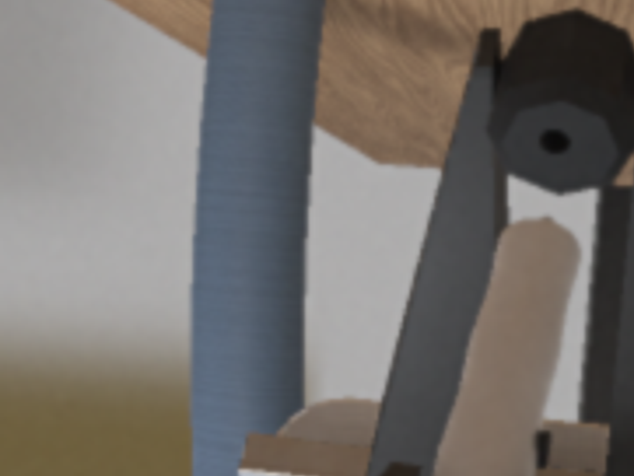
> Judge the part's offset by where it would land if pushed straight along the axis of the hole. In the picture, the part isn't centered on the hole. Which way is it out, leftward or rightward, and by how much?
Rightward, 1 mm

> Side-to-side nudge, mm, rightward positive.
-1 mm

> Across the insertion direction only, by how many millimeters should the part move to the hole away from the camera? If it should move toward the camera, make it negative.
-4 mm

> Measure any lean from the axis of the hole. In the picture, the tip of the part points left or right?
right

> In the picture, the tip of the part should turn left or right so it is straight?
left

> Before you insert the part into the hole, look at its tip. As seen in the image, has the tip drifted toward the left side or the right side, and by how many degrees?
The right side, 3 degrees
